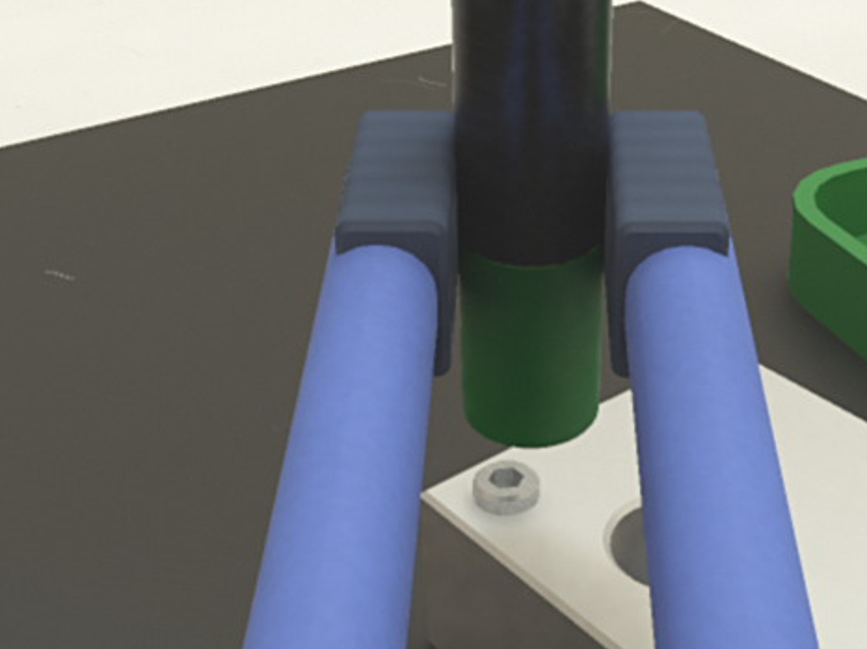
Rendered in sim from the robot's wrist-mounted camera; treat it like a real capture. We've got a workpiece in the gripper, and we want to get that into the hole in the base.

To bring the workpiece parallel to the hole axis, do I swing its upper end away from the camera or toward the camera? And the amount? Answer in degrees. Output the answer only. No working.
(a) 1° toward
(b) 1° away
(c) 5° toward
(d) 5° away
d
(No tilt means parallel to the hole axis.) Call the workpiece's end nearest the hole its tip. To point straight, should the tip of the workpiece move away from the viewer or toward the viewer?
toward
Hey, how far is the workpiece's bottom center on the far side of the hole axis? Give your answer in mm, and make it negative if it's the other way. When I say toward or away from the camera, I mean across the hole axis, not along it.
-1.9
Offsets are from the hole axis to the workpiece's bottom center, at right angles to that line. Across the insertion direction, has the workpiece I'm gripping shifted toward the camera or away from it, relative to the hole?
It has shifted toward the camera.
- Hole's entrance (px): [683, 539]
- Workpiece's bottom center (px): [530, 407]
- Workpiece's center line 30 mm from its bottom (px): [531, 52]
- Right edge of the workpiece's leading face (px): [596, 410]
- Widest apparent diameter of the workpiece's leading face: 131 px
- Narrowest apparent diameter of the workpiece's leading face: 83 px
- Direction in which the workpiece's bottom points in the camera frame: [0.01, 0.85, 0.53]
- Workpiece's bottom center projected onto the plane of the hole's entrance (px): [535, 552]
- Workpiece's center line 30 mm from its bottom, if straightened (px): [519, 37]
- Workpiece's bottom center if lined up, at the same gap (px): [687, 395]
